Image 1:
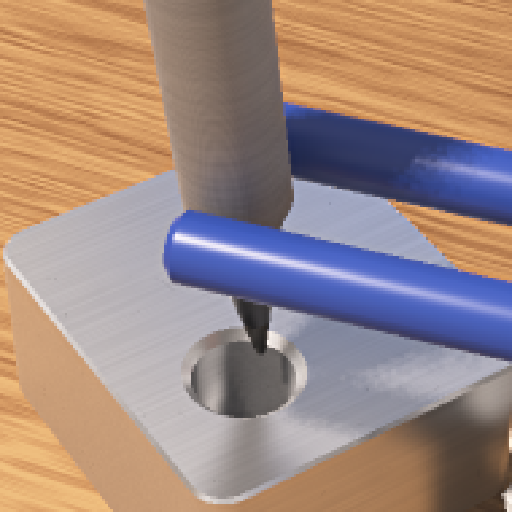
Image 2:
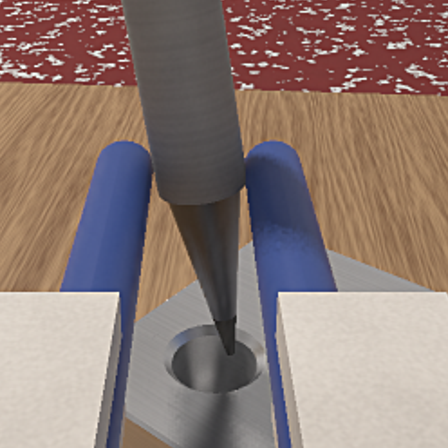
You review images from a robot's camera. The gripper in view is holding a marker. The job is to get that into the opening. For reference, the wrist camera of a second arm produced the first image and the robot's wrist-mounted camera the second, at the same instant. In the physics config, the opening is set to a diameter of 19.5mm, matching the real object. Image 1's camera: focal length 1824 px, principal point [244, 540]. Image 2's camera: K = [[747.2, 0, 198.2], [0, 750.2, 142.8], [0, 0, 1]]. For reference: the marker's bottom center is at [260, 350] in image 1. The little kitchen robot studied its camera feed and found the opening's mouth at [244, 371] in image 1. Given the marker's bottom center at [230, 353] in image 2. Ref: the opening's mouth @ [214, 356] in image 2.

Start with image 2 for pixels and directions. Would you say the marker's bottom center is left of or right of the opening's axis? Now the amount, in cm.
right, 0.36 cm
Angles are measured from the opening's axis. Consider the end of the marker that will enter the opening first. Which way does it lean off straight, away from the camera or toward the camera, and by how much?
Toward the camera, 3°
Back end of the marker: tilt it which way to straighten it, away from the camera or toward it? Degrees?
Toward the camera, 3°
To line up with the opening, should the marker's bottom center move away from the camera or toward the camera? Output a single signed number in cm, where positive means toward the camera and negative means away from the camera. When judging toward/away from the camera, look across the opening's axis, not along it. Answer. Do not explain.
-0.19
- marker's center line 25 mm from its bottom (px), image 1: [247, 262]
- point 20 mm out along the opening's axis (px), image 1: [244, 291]
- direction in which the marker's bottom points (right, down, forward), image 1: [0.10, 0.52, 0.85]
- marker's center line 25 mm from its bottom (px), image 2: [214, 254]
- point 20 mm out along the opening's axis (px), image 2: [215, 282]
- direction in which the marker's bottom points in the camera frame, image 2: [0.15, 0.93, 0.34]
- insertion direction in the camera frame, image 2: [0.00, 0.91, 0.41]
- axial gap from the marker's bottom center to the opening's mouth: 0.27 cm
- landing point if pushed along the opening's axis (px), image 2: [230, 362]
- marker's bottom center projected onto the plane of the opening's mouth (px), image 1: [260, 361]
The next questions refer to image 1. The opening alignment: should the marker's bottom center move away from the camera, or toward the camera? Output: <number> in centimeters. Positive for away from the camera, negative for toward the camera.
-0.28
